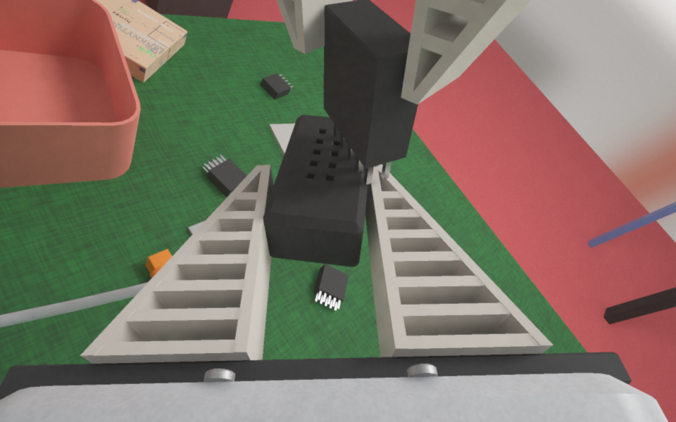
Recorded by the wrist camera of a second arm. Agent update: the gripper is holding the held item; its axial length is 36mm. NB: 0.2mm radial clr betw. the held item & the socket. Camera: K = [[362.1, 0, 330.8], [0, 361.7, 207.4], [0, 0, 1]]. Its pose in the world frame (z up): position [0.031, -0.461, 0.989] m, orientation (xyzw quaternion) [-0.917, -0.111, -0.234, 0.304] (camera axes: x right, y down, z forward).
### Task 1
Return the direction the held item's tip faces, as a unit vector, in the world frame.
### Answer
[0.48, -0.05, -0.87]
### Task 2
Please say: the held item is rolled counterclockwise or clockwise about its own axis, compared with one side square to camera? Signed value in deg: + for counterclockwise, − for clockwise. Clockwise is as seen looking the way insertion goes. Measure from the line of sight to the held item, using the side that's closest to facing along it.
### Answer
29
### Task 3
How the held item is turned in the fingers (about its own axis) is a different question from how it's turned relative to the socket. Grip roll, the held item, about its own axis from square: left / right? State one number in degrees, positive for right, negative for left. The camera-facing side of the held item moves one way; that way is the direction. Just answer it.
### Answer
-24
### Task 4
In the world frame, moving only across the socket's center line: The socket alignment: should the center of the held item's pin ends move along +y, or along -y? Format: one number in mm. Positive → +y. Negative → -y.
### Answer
1.3
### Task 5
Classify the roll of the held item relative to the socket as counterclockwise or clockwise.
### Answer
Counterclockwise
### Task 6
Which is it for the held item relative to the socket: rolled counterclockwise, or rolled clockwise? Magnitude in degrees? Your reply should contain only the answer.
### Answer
30° counterclockwise
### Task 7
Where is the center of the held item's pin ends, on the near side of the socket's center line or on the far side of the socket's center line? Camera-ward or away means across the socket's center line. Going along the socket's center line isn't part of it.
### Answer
Near side
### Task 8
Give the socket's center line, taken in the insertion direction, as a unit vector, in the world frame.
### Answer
[0.48, -0.10, -0.87]
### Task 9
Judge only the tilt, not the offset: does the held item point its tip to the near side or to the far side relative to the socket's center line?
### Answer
Far side
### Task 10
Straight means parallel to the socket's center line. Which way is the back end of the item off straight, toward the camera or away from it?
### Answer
Toward the camera, by 3°.
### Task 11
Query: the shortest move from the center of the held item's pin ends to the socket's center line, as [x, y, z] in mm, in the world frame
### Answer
[-8.4, 1.3, -4.8]
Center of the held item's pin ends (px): (359, 155)
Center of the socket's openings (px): (325, 152)
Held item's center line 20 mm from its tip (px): (366, 91)
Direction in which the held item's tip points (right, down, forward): [-0.02, 0.65, 0.76]
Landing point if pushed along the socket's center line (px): (359, 157)
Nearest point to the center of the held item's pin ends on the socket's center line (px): (325, 150)
